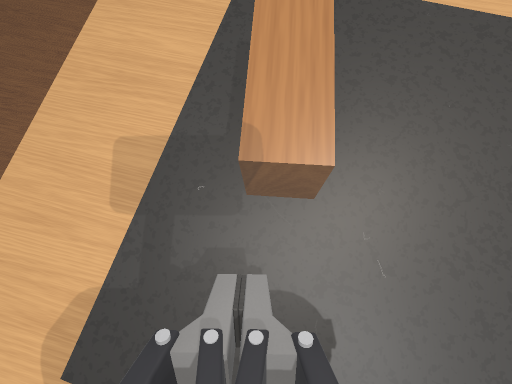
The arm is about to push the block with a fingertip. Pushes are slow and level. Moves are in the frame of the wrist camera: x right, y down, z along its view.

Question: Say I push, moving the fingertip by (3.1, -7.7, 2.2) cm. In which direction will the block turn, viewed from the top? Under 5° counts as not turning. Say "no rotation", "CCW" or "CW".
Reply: CCW

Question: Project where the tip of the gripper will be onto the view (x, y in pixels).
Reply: (306, 125)

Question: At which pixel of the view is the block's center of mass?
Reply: (286, 104)
